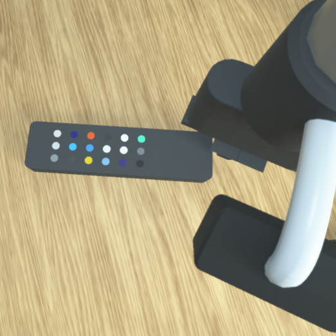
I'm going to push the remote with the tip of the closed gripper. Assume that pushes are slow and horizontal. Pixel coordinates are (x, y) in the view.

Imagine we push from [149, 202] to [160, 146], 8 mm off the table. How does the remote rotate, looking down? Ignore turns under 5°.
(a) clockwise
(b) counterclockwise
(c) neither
b
